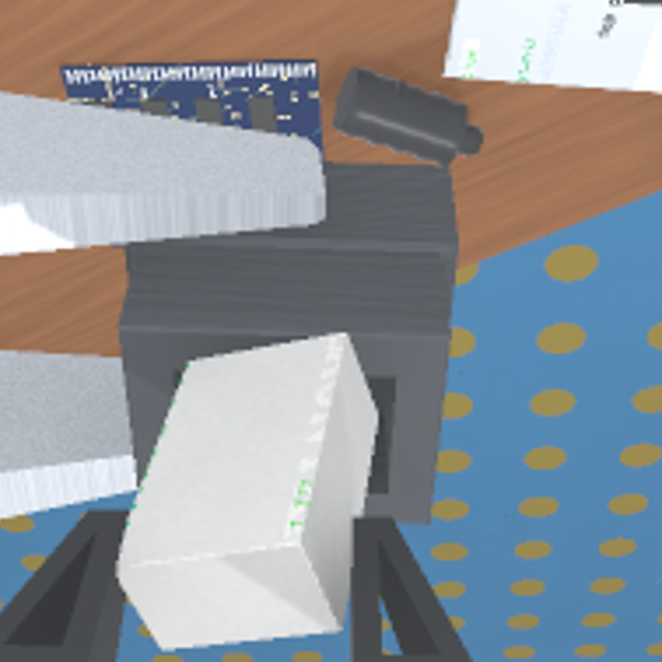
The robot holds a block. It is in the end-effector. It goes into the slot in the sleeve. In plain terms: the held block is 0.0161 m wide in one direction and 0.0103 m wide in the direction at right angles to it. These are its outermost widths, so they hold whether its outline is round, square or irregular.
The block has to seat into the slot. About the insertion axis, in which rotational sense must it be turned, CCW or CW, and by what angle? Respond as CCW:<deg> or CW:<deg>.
CW:19.7
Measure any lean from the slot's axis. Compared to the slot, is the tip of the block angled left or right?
Right.
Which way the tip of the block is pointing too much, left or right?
It points too much to the right.
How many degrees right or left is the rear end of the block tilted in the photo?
7.0° left.
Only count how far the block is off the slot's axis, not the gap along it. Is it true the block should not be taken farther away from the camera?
No
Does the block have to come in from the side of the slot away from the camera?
No
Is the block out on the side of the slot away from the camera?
No
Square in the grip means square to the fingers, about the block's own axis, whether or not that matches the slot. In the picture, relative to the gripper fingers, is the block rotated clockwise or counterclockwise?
It's rotated counterclockwise.
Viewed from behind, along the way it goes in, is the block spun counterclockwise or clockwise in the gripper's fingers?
counterclockwise
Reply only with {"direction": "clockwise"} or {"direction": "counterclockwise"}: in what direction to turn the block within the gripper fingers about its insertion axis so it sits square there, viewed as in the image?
{"direction": "clockwise"}
